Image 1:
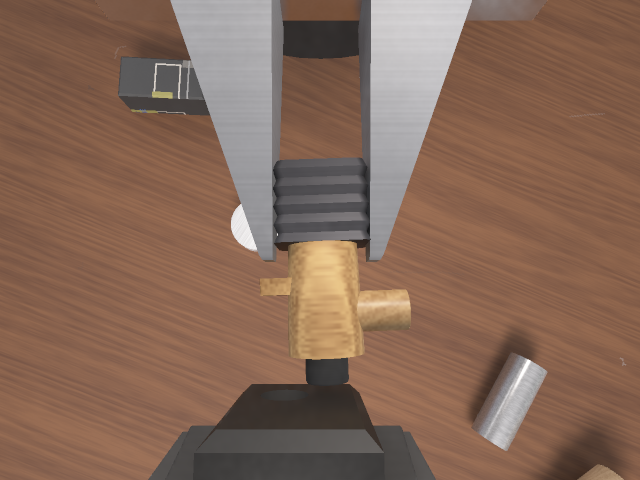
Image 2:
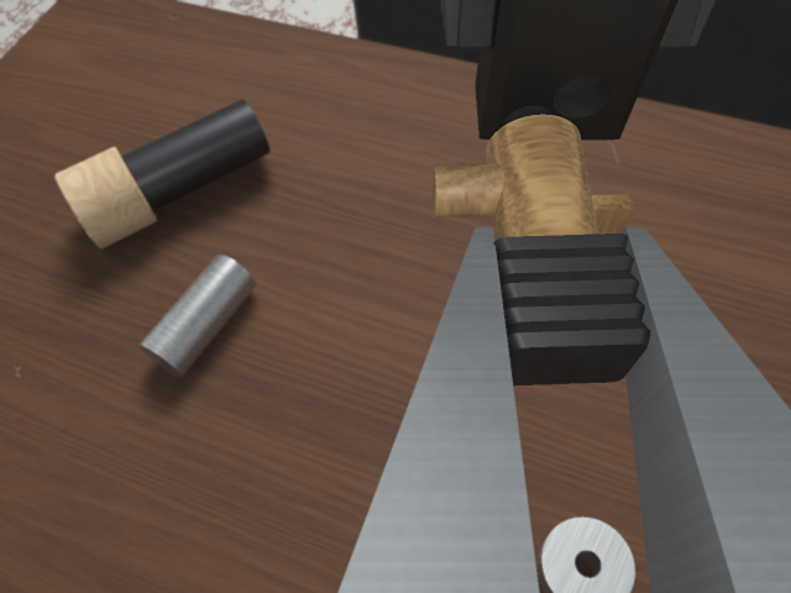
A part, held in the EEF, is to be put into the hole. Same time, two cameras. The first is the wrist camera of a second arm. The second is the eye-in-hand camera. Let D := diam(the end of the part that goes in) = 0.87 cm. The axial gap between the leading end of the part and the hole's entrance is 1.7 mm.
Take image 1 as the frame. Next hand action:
Swing the part's tail end 2° right, pivoting on its tip. Shift the part 8.4 mm left and 3.8 mm to the near side. Then slide it straight in.
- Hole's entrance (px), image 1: (284, 394)
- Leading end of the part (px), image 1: (327, 381)
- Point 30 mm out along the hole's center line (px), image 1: (286, 239)
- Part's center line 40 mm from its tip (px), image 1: (320, 188)
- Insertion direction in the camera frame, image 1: [0.00, 0.99, -0.13]
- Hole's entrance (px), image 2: (581, 98)
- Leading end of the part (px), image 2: (528, 123)
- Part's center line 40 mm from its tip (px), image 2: (565, 337)
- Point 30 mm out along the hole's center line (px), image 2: (609, 251)
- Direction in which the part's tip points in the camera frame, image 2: [-0.04, -0.88, 0.48]
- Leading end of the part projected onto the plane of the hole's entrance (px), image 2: (527, 115)
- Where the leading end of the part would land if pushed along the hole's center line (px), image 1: (327, 390)
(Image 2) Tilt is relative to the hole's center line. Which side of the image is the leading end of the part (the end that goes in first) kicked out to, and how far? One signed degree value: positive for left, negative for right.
2°
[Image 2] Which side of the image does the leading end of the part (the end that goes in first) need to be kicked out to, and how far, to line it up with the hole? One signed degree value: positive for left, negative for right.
-2°
